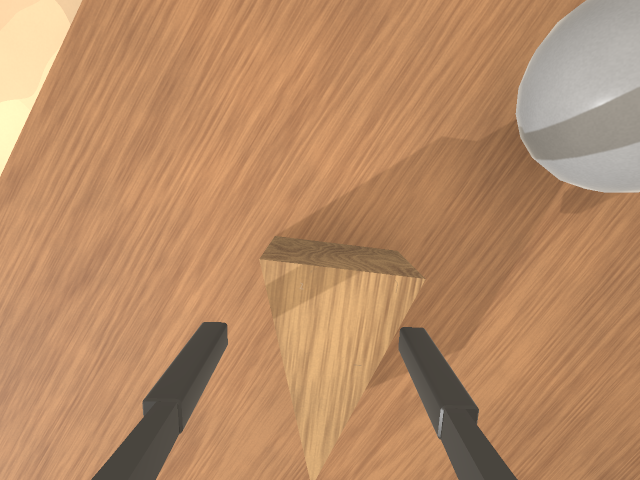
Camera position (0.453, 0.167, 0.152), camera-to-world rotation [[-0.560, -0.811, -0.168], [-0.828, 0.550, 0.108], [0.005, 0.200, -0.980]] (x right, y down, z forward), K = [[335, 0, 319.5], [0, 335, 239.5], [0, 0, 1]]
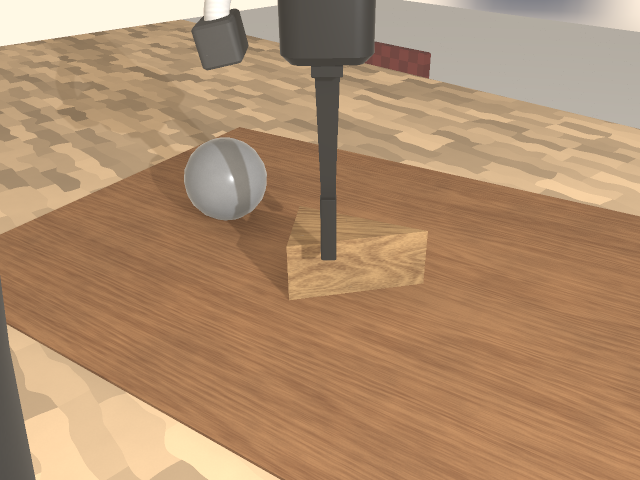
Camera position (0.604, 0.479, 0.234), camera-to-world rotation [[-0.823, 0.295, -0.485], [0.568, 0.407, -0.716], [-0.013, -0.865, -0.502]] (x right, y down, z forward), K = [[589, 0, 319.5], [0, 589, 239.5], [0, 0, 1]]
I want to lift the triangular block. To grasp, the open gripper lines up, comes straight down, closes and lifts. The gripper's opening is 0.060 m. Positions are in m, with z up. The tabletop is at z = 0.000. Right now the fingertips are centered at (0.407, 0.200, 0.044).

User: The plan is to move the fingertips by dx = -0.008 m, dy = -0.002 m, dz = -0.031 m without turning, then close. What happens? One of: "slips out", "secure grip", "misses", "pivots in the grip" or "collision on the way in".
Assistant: secure grip

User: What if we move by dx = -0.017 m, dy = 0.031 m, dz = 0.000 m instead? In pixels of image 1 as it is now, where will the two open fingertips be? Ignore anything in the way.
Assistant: (187, 413) and (350, 417)

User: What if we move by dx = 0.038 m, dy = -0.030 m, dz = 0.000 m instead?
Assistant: (230, 196) and (415, 201)
